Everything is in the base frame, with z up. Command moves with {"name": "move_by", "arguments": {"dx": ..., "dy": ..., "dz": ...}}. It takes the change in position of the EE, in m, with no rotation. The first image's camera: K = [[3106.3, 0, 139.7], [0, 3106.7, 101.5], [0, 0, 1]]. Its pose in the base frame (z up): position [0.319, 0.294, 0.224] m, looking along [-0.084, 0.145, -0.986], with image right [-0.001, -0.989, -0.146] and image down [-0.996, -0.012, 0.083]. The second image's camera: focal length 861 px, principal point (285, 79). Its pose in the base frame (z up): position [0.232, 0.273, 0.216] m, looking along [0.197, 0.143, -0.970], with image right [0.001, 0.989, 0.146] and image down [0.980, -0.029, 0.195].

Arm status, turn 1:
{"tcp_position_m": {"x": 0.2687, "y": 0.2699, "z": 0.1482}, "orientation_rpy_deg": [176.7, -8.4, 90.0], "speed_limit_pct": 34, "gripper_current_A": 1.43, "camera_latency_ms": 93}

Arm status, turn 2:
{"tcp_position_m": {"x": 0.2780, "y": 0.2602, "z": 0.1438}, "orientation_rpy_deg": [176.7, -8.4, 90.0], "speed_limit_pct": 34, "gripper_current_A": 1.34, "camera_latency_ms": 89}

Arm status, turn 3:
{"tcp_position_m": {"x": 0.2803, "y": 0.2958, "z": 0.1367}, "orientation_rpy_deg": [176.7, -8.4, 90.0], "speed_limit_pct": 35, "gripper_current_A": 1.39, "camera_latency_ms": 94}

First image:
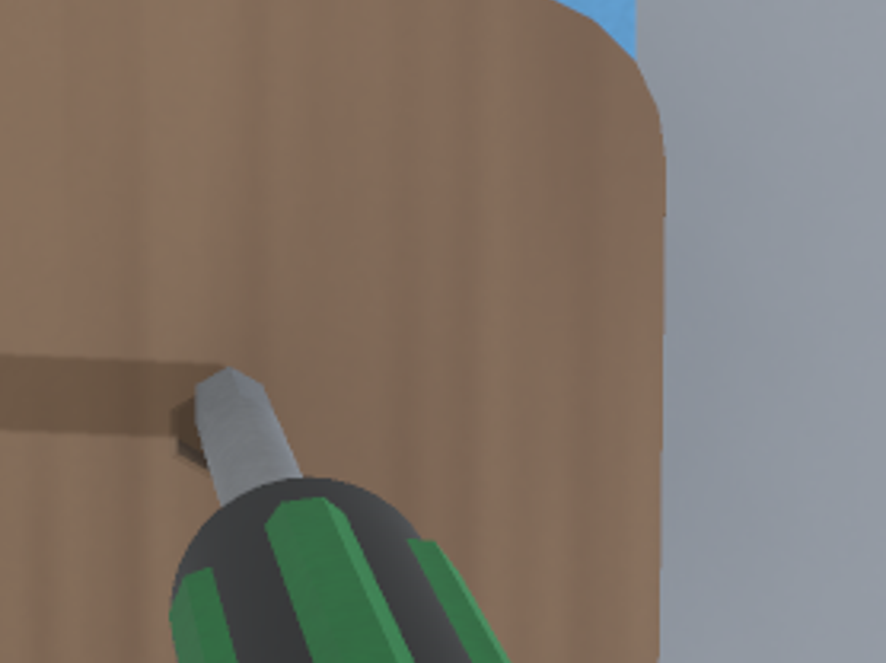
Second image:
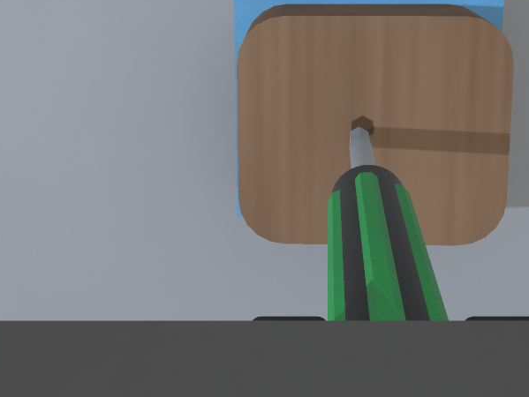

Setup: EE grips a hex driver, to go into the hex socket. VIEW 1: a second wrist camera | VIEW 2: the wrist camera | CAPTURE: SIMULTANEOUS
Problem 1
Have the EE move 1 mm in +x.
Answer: {"name": "move_by", "arguments": {"dx": 0.0010, "dy": 0.0000, "dz": 0.0000}}
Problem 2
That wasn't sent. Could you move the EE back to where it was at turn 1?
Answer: {"name": "move_by", "arguments": {"dx": -0.0116, "dy": -0.0259, "dz": 0.0115}}
